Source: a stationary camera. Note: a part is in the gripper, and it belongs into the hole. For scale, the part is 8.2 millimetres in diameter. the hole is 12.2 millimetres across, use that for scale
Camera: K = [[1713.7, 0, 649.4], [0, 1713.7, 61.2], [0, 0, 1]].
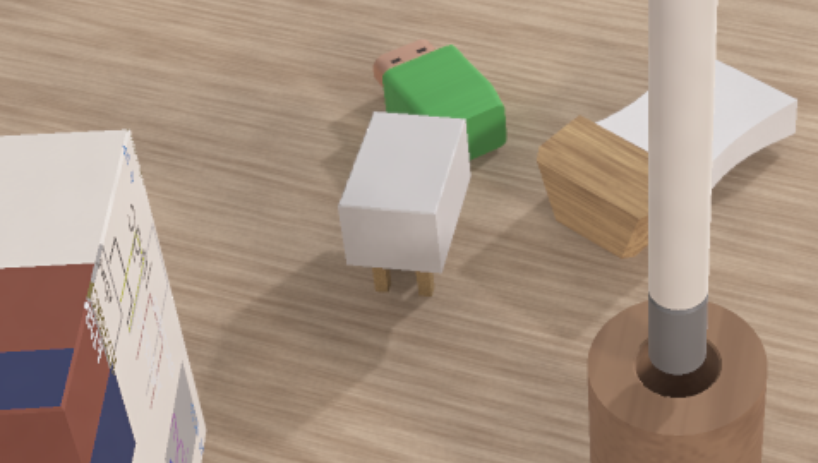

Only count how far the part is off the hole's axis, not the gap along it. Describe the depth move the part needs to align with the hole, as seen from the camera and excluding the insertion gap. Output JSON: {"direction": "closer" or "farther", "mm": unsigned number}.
{"direction": "farther", "mm": 1.8}
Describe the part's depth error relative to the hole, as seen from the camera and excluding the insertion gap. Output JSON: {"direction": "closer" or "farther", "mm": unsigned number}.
{"direction": "closer", "mm": 1.8}
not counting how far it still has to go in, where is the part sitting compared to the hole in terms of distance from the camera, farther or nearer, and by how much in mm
nearer, 1.8 mm
